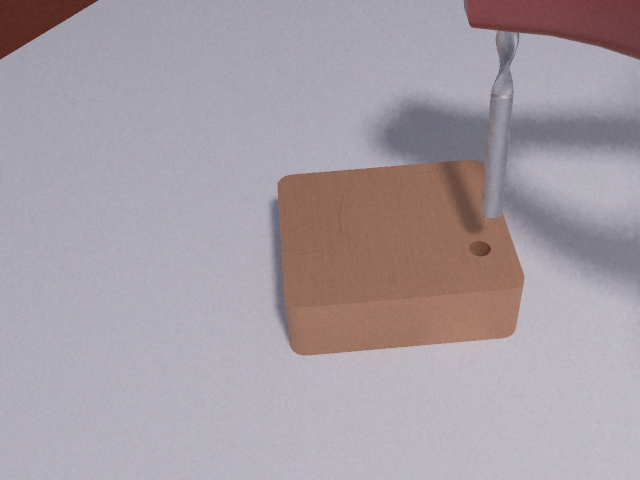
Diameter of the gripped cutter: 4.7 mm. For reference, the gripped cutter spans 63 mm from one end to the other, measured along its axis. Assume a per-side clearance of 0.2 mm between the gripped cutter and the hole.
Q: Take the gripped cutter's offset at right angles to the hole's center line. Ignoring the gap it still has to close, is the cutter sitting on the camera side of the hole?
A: Yes

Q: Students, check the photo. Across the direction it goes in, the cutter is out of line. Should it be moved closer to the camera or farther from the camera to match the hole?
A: Farther

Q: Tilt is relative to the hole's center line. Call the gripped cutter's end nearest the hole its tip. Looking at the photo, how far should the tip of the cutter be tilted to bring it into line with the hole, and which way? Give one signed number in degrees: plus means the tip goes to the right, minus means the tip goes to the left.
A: -2°

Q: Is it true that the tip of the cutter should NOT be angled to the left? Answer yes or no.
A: no

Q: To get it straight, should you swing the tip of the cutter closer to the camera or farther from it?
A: farther

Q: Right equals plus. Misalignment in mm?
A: 2 mm

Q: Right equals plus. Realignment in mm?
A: -2 mm
